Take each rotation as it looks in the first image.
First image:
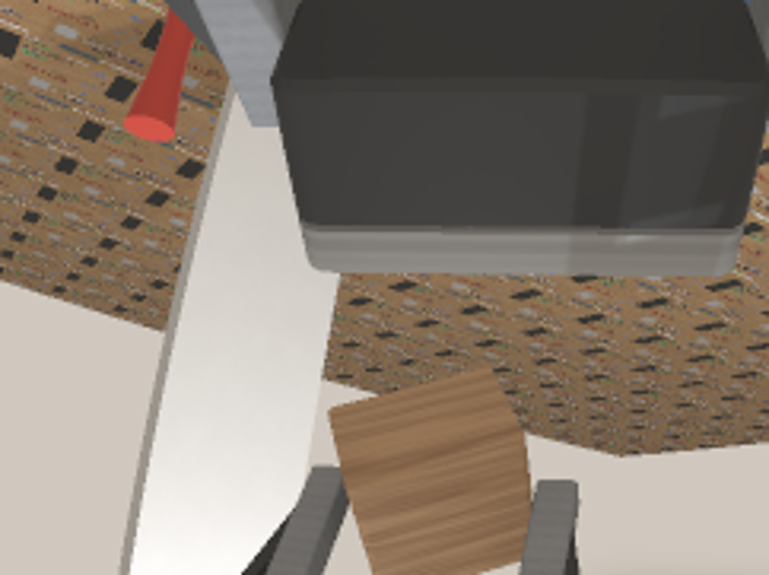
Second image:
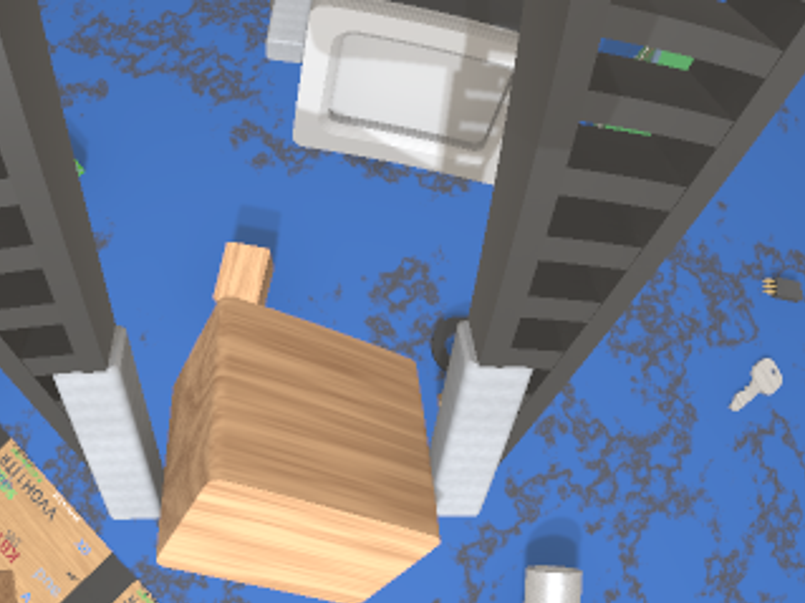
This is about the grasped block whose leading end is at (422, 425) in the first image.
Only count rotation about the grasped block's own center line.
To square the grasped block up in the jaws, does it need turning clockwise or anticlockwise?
Clockwise

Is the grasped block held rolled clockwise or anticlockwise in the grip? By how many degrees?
Anticlockwise, 26°

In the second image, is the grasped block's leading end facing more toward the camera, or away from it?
Away
